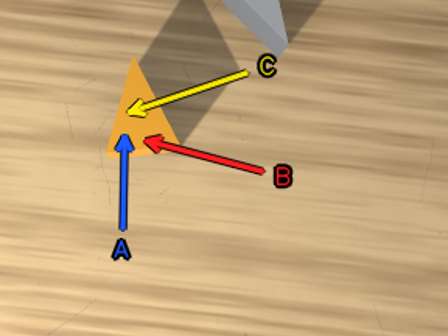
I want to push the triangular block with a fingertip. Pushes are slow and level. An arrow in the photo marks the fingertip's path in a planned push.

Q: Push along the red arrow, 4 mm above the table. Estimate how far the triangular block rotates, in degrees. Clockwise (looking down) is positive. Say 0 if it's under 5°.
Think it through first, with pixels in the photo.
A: The push goes from (262, 171) to (147, 140).
In the photo, it goes mostly left.
The center of mass is at (140, 122).
The push's line passes below the center of mass.
Pushing left, below the center of mass, turns it clockwise.
Answer: 30
